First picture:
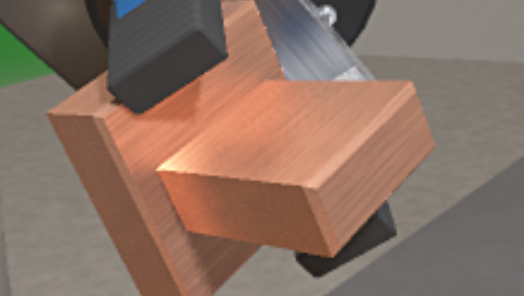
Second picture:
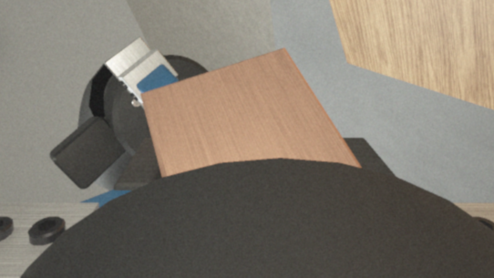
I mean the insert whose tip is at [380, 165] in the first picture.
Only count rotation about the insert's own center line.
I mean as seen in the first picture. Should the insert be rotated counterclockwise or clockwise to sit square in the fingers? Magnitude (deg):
Counterclockwise, 22°
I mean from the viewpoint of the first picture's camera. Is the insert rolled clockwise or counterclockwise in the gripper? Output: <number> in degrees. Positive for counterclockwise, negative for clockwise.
-22
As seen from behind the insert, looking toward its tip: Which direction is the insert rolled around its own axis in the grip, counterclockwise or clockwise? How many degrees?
Counterclockwise, 22°
